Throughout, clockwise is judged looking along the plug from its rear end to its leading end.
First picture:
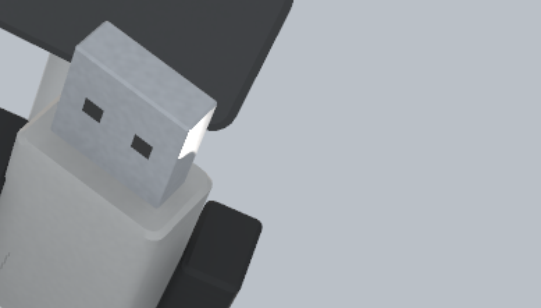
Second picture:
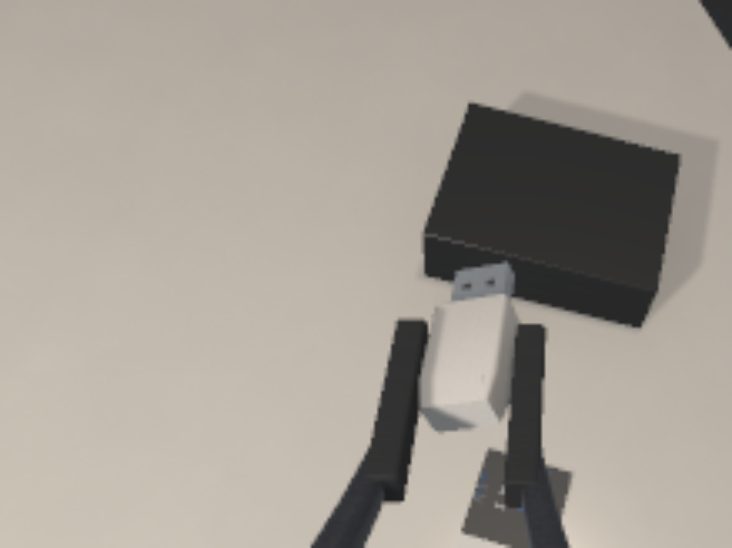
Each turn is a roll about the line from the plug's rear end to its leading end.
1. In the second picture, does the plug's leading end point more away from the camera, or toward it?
away

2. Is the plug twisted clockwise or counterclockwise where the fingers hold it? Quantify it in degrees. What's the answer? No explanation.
18 degrees counterclockwise
